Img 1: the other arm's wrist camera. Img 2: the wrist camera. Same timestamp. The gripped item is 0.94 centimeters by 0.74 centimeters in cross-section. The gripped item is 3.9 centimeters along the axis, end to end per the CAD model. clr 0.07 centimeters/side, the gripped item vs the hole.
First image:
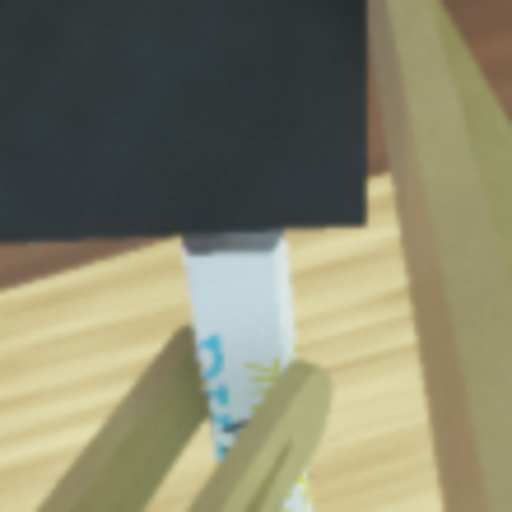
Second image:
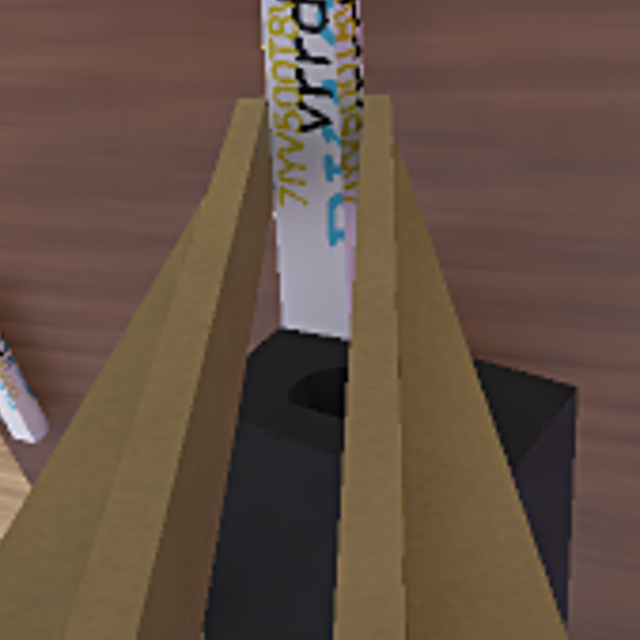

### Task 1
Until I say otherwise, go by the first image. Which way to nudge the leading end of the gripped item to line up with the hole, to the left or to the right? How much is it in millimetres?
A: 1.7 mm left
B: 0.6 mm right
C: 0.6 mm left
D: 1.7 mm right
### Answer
A
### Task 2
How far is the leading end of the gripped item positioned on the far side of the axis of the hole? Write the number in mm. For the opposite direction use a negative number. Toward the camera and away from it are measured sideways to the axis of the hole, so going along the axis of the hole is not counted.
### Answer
1.1
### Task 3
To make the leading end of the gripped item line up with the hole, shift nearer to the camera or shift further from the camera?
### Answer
nearer
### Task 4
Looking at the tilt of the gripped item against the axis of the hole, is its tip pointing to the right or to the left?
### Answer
left
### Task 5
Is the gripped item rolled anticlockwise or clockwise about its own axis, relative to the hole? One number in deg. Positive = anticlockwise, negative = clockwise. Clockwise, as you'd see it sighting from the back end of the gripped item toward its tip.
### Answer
5
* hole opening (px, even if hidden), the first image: (210, 173)
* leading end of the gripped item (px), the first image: (232, 233)
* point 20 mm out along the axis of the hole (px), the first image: (219, 339)
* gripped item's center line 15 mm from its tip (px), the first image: (246, 346)
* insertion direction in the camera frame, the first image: [0.03, -0.85, -0.52]
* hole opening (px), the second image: (338, 396)
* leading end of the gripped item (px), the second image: (328, 322)
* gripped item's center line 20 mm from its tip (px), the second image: (318, 144)
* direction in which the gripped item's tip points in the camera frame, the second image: [-0.01, 0.93, 0.36]
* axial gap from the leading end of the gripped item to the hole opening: 8.1 mm
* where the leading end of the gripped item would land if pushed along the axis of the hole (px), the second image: (330, 386)
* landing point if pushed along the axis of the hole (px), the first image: (229, 164)
